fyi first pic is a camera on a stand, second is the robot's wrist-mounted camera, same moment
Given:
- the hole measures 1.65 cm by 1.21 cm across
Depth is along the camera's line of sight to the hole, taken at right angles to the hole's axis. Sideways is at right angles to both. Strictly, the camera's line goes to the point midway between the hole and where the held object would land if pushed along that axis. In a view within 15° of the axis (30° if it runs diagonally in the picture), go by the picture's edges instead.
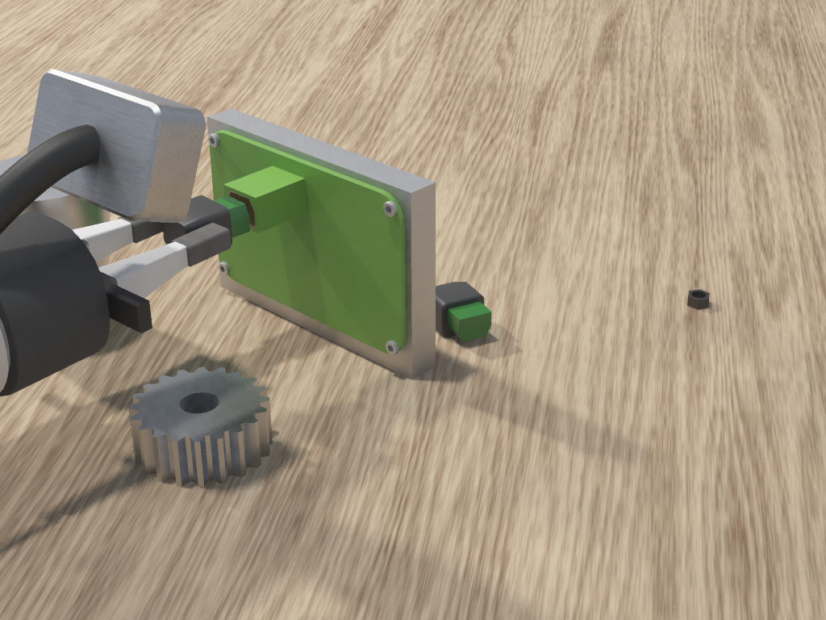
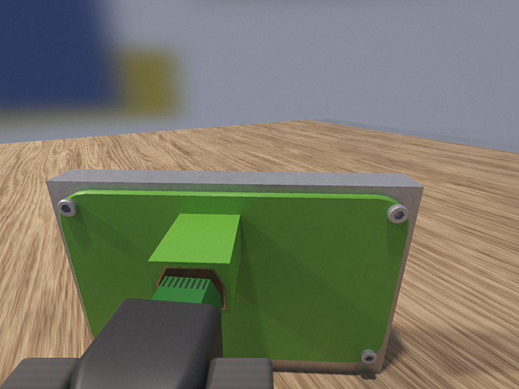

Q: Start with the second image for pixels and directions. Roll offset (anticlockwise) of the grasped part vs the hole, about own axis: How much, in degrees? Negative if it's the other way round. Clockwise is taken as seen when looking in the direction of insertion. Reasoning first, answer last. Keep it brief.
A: Across its tip, its midline runs from (159, 294) to (221, 298)
Matched to the hole, that would run from (159, 294) to (221, 298)
So it's rolled about 0°
Answer: 0

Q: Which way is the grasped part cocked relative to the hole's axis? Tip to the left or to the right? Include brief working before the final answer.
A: Tip at (189, 296)
20 mm back along its center line: (156, 370)
If it were straight, that would be at (162, 371)
The difference has a component of 5.9 px to the left
At about 5.37 px/mm, that's 5.9 / 5.37 = 1.1 mm
Its rear end leans asin(1.1 / 20) = 3° that way, so its tip points to the right
Answer: Right

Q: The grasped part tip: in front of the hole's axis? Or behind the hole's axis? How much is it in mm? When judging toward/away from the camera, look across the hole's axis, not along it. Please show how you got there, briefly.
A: The second image: tip at (189, 296), hole at (191, 288)
The first image: tip at (237, 212), hole at (240, 208)
Let g be the gap along the axis, d the offset away from the second image's camera, and s the offset to the right in the second image
s ≈ 0.4 mm
In the second image it looks 1.9 mm out along the axis: 0.67 g + 0.74 d = 1.9
In the first image it looks 1.0 mm across the axis (down is positive): 0.63 d + 0.78 s = 1.0
Solving: g = 1.6 mm, d = 1.1 mm
Answer: 1.1 mm behind
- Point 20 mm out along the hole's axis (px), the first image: (203, 223)
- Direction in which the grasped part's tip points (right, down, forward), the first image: [0.72, -0.32, 0.61]
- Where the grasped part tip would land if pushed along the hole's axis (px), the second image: (191, 292)
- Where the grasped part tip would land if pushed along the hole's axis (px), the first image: (240, 211)

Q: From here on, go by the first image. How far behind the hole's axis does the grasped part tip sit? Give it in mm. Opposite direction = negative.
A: 0.6

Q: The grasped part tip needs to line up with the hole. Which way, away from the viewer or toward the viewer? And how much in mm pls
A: 0.6 mm toward

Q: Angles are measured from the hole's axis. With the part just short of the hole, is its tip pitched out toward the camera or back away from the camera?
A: Out toward the camera

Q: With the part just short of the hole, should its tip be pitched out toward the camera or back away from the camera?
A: Back away from the camera
